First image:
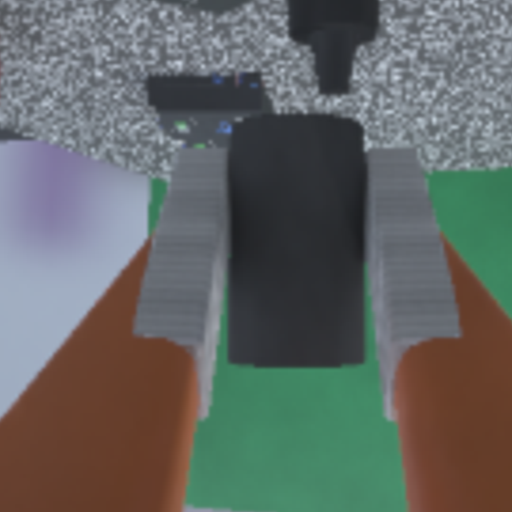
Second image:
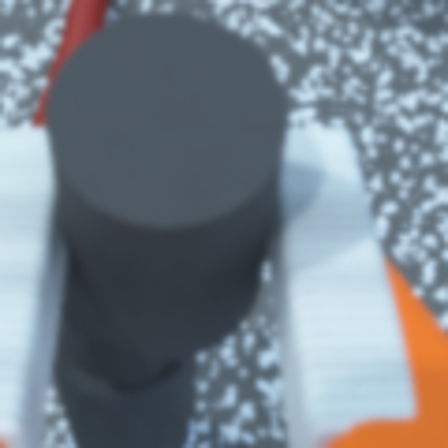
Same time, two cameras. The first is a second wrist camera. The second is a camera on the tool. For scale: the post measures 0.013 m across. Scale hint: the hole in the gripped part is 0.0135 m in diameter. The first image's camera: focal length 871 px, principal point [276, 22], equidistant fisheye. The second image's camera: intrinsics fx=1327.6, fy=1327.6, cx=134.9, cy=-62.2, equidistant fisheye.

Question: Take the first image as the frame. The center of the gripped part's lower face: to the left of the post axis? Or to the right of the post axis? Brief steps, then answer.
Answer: Leading end at [297, 125], post at [333, 93]
Gap along the axis ≈ 4.8 mm
Pushed straight on, it lands at [297, 87]
Its miss has a component of 36.3 px left
Scale that way ≈ 7.93 px/mm
Offset = 36.3 / 7.93 = 4.6 mm
Final answer: Left

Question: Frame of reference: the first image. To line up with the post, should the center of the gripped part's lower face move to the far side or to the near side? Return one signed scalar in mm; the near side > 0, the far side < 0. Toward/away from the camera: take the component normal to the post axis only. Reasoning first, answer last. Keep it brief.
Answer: The first image: leading end at [297, 125], post at [333, 93]
The second image: leading end at [166, 271], post at [115, 256]
Let g be the gap along the axis, d the offset away from the first image's camera, and s the offset to the right in the first image
s ≈ -4.6 mm
In the first image it looks 3.9 mm out along the axis: 0.98 g + 0.22 d = 3.9
In the second image it looks -1.7 mm out along the axis: 0.38 g + 0.92 d + 0.07 s = -1.7
Solving: g = 4.8 mm, d = -3.5 mm
Final answer: -3.5
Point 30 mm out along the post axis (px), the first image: [334, 329]
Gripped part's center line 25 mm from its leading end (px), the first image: [296, 330]
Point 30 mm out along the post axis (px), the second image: [101, 97]
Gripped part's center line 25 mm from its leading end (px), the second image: [166, 141]
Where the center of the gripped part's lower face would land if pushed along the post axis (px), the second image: [166, 291]

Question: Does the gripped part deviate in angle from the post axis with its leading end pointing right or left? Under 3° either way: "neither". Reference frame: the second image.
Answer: neither

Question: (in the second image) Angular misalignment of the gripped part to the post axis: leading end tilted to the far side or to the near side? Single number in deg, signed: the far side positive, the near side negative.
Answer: 0
